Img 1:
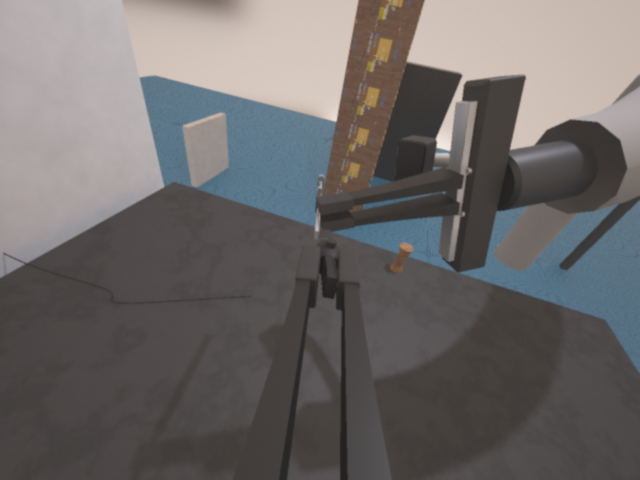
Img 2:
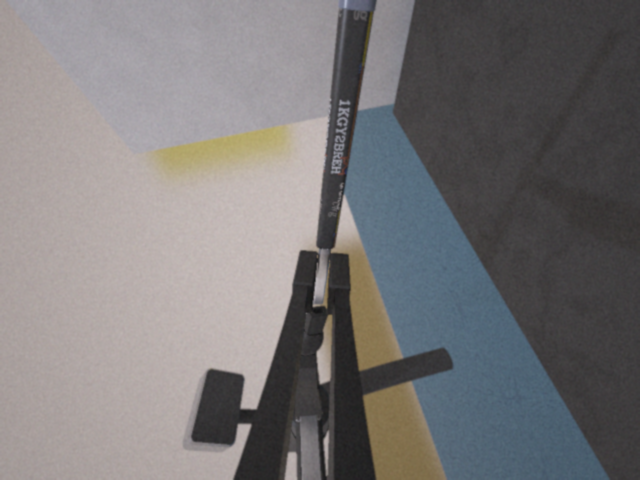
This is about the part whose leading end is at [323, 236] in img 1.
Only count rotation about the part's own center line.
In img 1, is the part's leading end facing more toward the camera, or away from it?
away
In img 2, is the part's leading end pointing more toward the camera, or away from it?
toward
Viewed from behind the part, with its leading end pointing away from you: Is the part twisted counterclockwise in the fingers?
no
